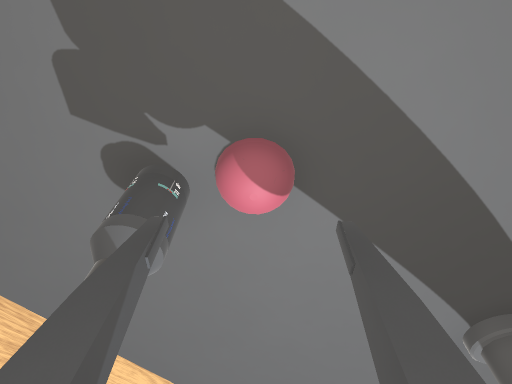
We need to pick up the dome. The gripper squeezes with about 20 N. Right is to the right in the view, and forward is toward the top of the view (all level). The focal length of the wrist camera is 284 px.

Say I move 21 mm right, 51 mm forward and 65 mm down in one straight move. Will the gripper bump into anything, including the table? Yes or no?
No

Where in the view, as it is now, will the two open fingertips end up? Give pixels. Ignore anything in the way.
[209, 111] and [357, 114]

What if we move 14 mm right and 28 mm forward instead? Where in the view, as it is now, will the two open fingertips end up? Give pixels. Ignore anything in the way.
[182, 184] and [367, 188]

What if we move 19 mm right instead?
[196, 221] and [366, 225]

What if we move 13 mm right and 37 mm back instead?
[195, 260] and [347, 265]

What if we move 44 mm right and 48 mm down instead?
[241, 183] and [381, 186]
